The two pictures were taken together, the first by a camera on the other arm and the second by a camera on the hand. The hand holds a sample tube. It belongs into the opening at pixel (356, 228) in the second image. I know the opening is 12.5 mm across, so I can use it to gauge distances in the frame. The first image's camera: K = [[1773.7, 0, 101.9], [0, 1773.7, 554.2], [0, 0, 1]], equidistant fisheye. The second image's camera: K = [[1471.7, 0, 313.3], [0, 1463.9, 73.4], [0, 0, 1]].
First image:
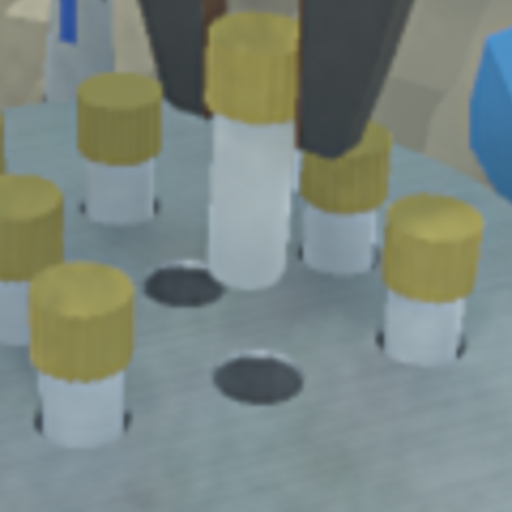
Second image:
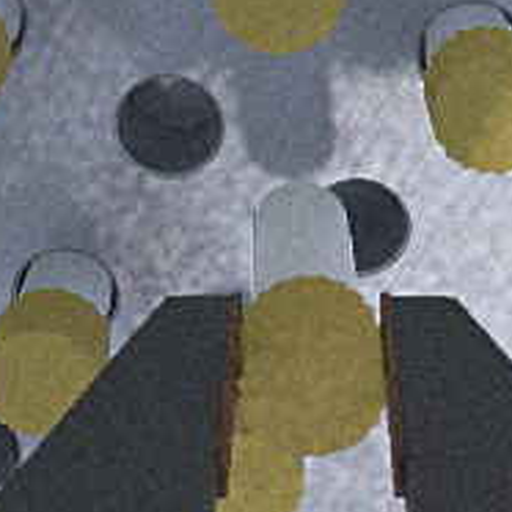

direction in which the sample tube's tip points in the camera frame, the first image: [-0.01, 0.75, 0.67]
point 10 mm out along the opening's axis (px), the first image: [261, 317]
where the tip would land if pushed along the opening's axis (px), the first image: [242, 339]
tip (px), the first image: [245, 270]
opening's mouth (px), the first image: [258, 377]
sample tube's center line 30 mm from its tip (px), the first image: [258, 80]
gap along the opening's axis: 11.9 mm
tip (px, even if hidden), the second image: [299, 222]
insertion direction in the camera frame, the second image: [-0.02, -0.32, 0.95]
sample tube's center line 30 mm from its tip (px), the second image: [310, 354]
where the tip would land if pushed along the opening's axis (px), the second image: [298, 181]
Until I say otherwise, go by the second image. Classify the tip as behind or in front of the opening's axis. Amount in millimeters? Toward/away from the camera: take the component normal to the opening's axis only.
in front, 6.8 mm
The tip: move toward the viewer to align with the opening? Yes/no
no
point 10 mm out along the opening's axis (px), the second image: [360, 264]
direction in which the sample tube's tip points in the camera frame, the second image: [-0.04, -0.32, 0.95]
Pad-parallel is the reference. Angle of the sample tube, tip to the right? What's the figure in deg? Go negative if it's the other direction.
-2.4
